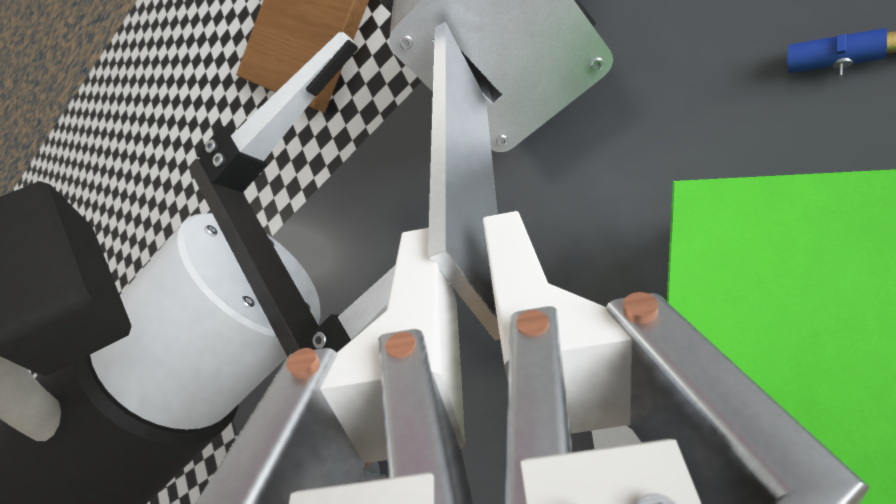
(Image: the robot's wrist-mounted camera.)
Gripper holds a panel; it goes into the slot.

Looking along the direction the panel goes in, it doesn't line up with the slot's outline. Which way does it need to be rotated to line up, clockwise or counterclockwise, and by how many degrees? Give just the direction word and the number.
counterclockwise 15
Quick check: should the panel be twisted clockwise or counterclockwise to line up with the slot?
counterclockwise
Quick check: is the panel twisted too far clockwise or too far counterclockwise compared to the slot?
clockwise
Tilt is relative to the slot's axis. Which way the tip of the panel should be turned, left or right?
It should be turned to the left.
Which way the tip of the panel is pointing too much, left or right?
It points too much to the right.
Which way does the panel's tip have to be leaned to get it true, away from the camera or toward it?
Away
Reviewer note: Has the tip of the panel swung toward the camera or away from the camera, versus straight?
The tip has swung 4° toward the camera.
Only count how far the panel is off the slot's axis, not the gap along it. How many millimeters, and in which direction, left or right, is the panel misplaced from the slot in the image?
2.1 mm, left
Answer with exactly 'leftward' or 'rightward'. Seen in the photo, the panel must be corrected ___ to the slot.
rightward
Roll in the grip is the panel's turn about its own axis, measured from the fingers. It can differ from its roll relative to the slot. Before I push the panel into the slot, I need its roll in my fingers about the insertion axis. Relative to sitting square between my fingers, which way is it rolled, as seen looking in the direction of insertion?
Counterclockwise
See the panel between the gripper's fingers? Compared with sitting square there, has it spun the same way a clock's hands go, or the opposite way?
It has spun the opposite way to a clock's hands, by 16°.
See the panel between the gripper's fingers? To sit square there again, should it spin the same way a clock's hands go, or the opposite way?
It should spin the same way as a clock's hands, by 16°.
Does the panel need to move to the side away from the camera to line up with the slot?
Yes
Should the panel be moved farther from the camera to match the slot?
Yes
